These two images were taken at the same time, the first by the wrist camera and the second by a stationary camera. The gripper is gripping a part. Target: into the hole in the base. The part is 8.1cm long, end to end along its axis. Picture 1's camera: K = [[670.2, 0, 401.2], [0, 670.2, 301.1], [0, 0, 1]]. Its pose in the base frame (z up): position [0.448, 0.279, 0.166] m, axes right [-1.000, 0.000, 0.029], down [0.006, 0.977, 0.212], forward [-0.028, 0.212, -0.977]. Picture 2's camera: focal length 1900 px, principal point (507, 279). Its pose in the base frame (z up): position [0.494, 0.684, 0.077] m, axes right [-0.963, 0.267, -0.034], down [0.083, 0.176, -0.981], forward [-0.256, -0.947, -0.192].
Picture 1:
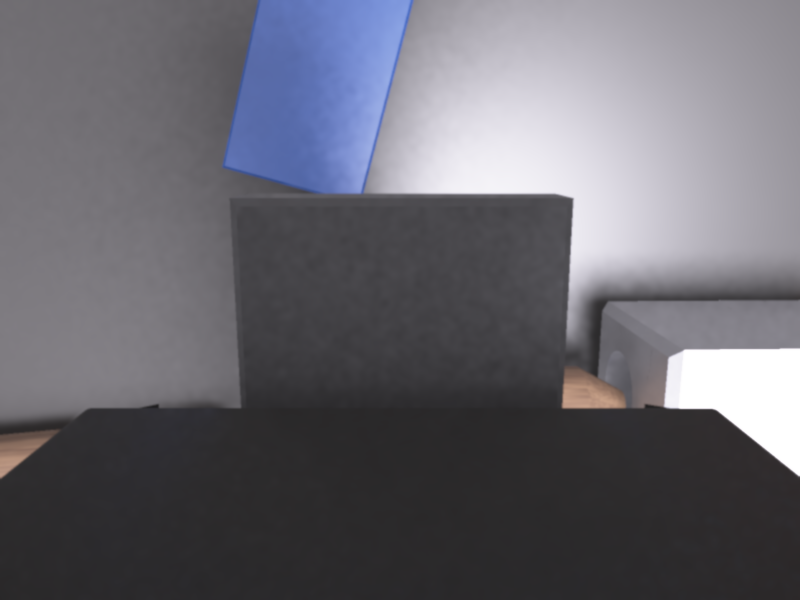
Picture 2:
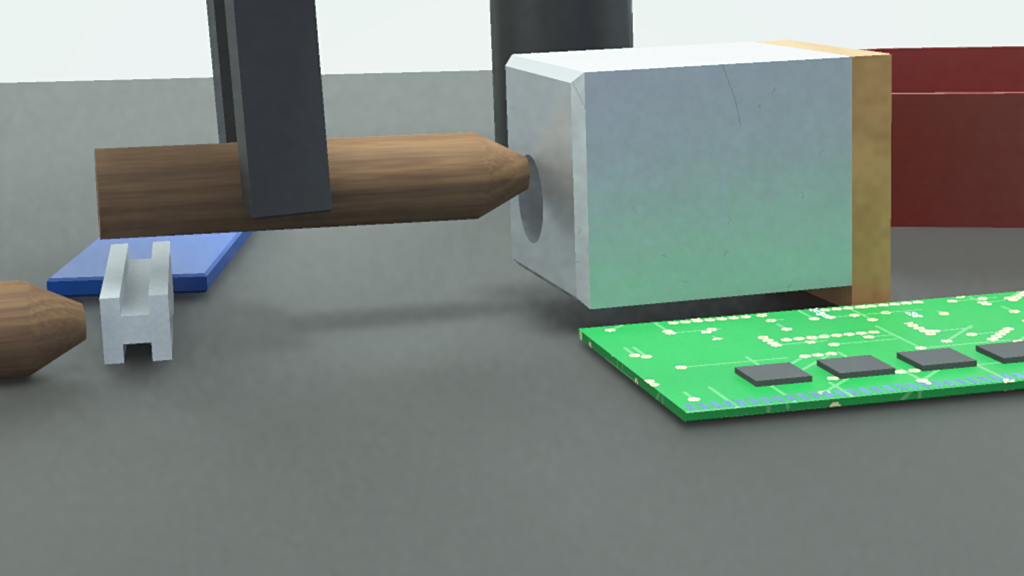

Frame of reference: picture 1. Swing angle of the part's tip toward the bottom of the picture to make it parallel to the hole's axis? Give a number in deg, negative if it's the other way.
-1.3

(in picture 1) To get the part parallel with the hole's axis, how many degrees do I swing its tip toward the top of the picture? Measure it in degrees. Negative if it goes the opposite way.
1.3

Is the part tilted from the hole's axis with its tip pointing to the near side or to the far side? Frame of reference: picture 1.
far side

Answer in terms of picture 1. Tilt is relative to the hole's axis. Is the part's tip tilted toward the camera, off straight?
No.

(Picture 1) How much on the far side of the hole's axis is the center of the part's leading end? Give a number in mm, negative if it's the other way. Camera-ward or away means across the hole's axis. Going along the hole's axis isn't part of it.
-4.4

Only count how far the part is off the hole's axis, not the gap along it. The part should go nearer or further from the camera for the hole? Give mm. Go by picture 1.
Further, 4.4 mm.
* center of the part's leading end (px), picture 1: (620, 404)
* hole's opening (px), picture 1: (618, 388)
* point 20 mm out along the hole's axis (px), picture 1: (531, 389)
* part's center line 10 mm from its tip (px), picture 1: (575, 403)
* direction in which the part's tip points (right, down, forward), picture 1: [1.00, 0.02, 0.05]
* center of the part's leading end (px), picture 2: (525, 173)
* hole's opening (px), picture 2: (530, 199)
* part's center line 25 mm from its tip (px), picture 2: (398, 179)
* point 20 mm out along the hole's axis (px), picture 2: (430, 206)
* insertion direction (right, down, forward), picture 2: [0.96, -0.08, 0.26]
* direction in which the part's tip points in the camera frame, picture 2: [0.97, -0.06, 0.23]
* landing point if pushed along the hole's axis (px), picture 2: (532, 172)
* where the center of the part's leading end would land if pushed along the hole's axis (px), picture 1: (625, 404)
